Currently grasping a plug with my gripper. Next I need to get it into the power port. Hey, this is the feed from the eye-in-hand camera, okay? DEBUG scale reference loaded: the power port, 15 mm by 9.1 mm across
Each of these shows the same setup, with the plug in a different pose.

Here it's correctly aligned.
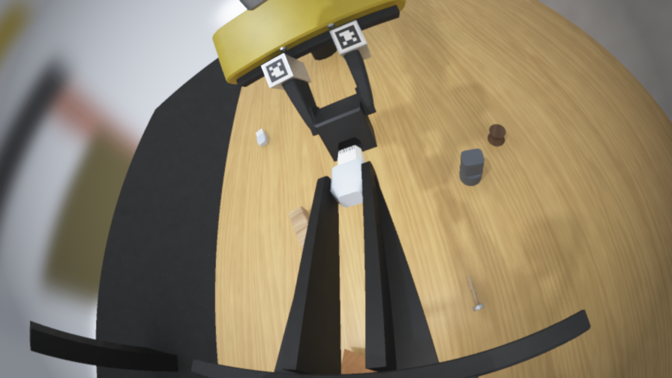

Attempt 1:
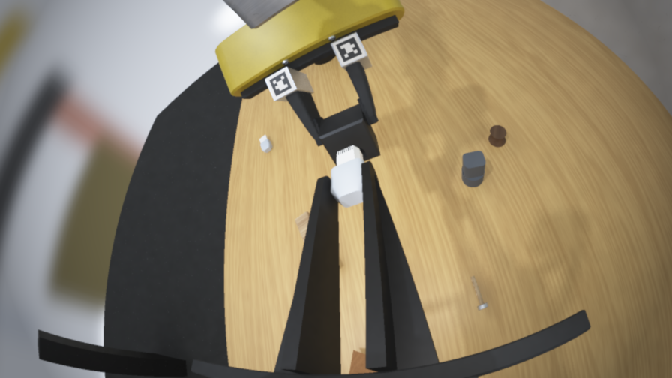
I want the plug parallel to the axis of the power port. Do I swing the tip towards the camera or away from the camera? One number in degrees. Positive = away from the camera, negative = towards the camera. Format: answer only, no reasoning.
0
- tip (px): (348, 153)
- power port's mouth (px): (353, 155)
